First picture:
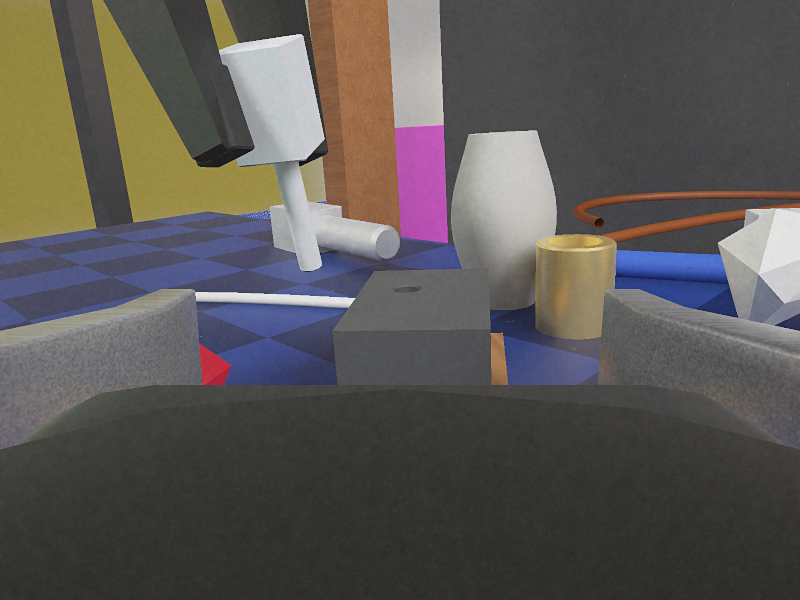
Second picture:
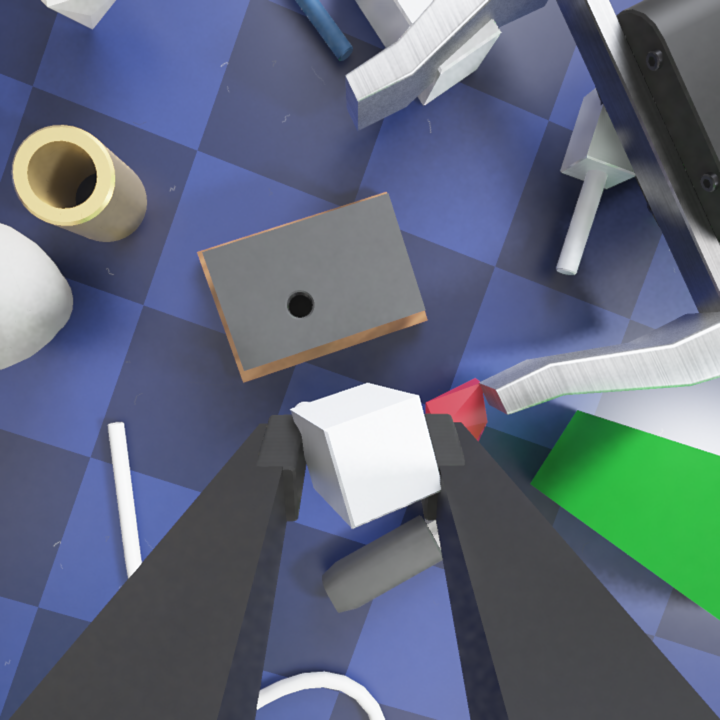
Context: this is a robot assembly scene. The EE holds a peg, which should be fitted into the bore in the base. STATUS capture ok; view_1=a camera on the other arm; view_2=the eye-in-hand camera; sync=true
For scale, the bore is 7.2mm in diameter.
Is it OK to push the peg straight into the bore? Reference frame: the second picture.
Not yet. Tilt the peg's rear end 14° left, pivoting on its leading end. Move the peg 1.0 mm left and 29.4 mm up in the image. Then guide it straight in.

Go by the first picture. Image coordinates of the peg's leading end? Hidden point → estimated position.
(311, 267)

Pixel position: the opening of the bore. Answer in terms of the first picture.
(407, 288)

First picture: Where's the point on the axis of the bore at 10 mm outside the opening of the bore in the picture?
(405, 251)

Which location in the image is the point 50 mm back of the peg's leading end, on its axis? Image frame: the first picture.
(266, 85)

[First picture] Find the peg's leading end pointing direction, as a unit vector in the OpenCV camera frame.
[0.14, 0.86, 0.49]

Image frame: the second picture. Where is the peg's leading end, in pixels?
(304, 413)

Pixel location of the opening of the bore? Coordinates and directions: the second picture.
(299, 304)

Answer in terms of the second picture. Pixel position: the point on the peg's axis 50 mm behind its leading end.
(367, 450)

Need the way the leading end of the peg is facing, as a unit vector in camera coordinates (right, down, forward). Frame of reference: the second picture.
[-0.33, -0.04, 0.94]

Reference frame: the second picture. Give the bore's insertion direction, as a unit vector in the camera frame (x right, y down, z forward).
[-0.10, -0.06, 0.99]

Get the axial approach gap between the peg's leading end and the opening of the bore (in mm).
4.5 mm

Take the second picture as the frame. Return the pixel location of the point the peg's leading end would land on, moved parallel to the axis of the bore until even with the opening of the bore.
(304, 410)

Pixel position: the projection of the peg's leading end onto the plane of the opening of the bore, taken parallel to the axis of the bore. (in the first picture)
(312, 282)

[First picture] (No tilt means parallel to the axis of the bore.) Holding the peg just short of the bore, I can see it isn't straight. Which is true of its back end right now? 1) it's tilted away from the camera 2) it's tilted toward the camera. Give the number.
2

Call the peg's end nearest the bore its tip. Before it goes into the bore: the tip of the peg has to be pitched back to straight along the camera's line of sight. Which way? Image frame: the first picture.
Toward the lens

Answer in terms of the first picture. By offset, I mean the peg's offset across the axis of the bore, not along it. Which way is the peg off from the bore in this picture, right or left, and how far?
Left, 25.8 mm
